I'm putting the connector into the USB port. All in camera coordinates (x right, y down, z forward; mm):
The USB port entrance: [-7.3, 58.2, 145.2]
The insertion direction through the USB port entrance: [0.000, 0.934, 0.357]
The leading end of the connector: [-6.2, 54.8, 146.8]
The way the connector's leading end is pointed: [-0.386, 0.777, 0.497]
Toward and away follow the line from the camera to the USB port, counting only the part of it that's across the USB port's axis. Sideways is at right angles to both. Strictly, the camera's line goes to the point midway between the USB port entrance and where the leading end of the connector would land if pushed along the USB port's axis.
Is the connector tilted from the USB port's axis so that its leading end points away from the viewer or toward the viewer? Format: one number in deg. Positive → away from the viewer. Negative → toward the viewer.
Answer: 13

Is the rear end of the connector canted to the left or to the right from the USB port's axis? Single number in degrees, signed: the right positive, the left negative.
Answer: 22

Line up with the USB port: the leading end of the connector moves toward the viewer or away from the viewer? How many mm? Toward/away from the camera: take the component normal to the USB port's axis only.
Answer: 2.6 mm toward

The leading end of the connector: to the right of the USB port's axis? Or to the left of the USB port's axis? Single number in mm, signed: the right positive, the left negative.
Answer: 1.2
